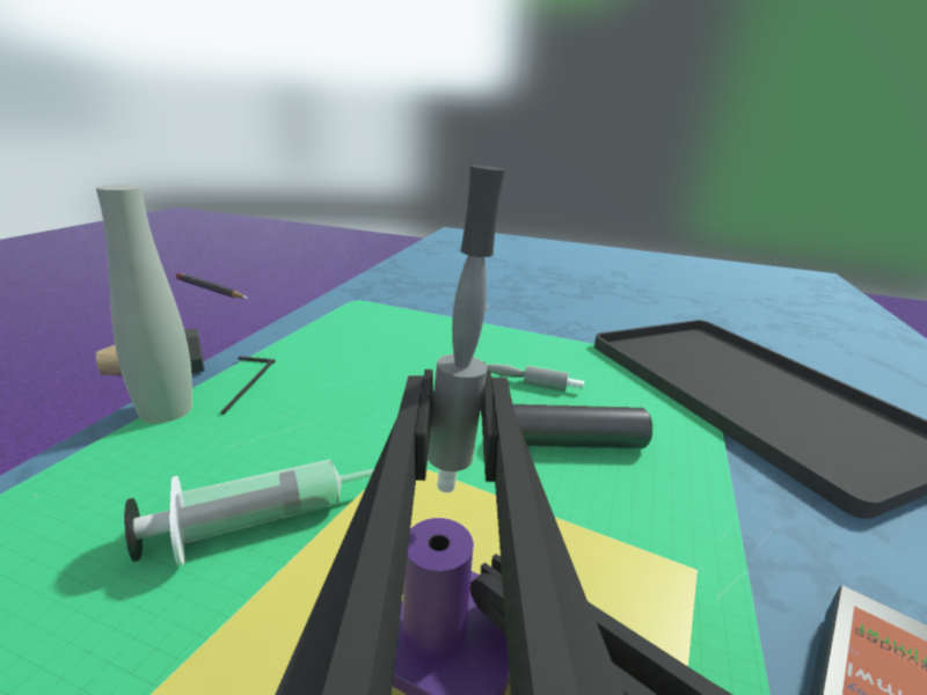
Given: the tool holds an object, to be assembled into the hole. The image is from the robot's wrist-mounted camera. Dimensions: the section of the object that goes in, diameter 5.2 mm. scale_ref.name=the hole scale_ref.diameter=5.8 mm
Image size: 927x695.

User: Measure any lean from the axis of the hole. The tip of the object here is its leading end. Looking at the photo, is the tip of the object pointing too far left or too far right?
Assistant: It's pointing too far left.
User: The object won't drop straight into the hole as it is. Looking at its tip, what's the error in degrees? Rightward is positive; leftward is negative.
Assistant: -3°
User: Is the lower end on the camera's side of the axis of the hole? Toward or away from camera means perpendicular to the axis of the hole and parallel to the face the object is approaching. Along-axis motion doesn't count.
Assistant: no
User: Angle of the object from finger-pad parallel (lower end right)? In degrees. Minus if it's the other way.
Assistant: -5
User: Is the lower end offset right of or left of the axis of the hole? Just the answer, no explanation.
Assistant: right
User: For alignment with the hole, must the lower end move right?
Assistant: no
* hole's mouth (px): [439, 542]
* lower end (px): [445, 487]
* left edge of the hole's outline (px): [428, 542]
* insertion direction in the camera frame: [-0.06, 0.91, 0.41]
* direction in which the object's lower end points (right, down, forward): [-0.12, 0.90, 0.41]
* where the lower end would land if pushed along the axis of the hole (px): [444, 519]
